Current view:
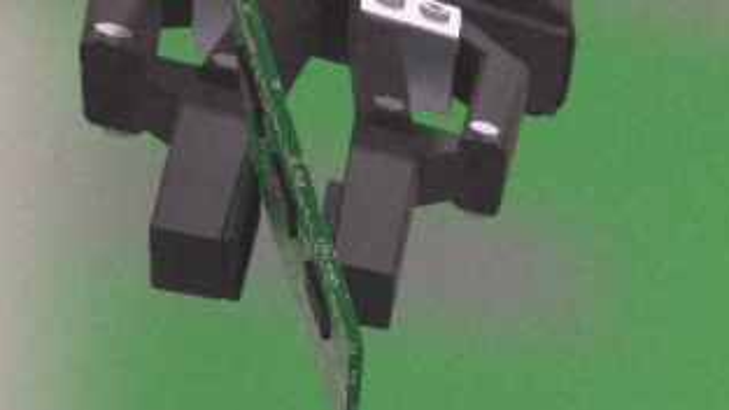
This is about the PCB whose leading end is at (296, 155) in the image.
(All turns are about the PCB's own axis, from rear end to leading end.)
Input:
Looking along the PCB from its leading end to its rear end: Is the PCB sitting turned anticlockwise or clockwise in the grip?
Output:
Anticlockwise

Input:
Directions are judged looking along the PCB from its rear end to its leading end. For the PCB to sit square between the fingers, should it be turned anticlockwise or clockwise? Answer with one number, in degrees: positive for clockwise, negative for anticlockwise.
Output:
-20

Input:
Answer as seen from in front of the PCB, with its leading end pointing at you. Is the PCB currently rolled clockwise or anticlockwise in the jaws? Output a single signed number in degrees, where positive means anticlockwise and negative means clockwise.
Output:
20
